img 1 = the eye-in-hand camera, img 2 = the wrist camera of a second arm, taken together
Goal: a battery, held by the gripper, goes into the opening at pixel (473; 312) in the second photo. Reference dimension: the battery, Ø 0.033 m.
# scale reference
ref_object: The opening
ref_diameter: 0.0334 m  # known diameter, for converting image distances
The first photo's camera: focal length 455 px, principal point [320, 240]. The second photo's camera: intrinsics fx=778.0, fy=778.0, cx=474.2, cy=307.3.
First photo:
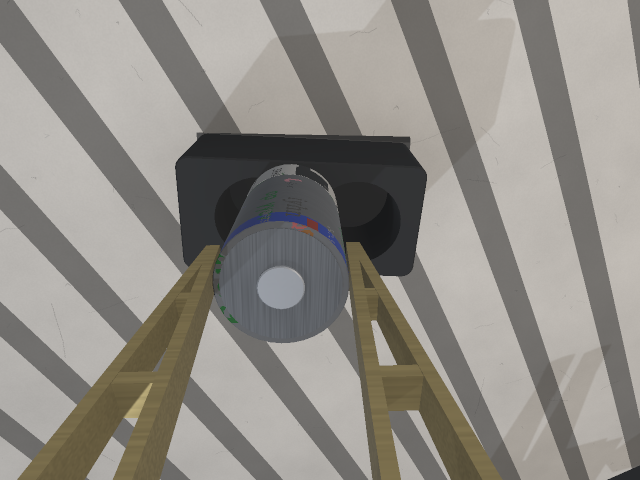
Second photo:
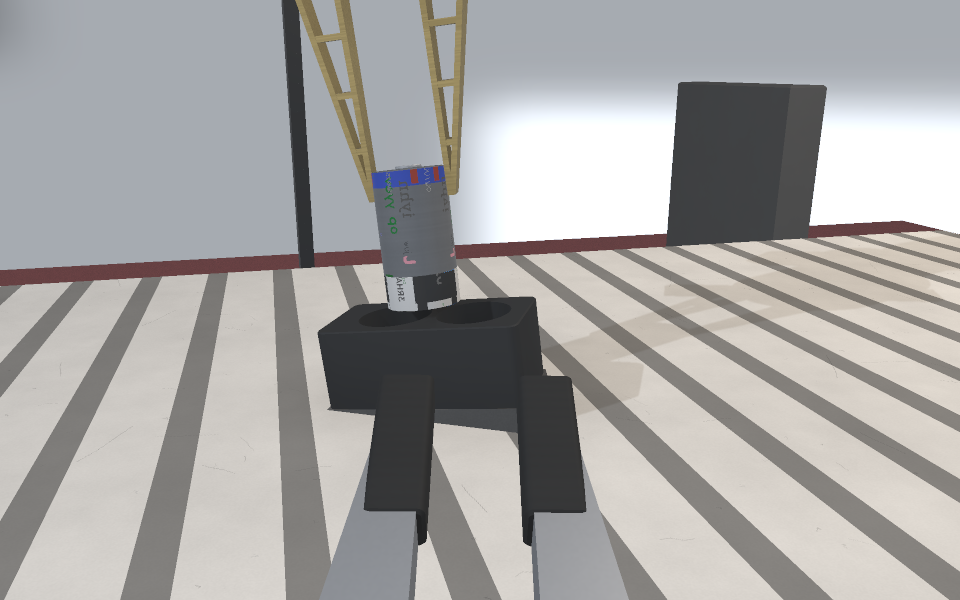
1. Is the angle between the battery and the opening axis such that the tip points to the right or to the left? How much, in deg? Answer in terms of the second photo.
1.2° left
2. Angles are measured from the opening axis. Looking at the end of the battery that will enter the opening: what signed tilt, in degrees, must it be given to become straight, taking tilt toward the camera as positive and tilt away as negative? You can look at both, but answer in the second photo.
-3.8°
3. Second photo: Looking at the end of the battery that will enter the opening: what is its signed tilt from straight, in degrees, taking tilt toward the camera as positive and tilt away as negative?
3.8°
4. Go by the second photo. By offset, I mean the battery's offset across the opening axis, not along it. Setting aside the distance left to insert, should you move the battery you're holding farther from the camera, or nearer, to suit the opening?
Nearer
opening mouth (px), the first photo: [356, 223]
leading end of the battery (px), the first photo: [291, 208]
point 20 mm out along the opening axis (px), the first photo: [361, 247]
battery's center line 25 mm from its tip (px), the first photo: [288, 233]
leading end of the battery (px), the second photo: [424, 303]
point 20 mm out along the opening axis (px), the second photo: [467, 268]
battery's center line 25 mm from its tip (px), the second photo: [418, 249]
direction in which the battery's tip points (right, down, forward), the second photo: [0.10, 0.98, 0.19]
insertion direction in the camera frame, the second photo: [0.12, 0.96, 0.26]
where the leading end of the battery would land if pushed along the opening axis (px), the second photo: [425, 310]
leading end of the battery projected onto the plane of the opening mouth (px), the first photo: [292, 205]
